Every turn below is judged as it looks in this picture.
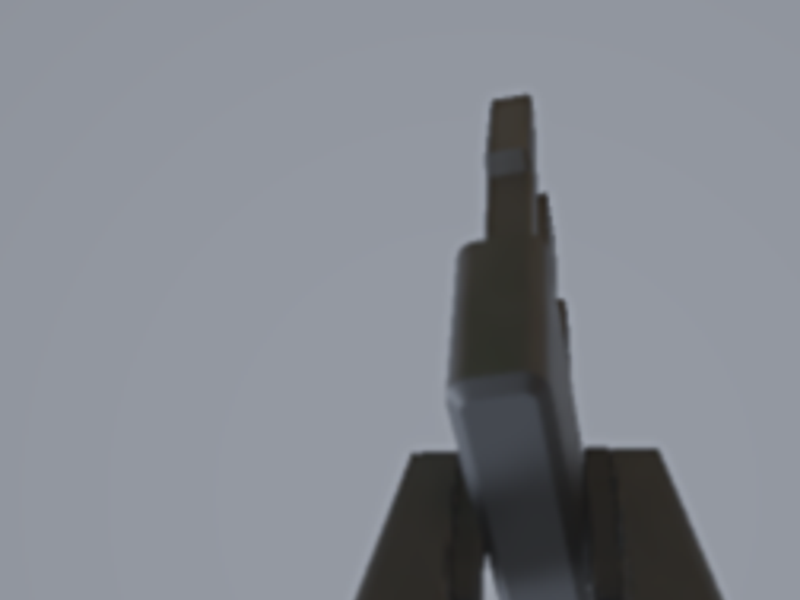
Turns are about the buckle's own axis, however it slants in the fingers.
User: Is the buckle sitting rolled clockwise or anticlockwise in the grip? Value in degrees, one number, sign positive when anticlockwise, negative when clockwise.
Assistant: 8
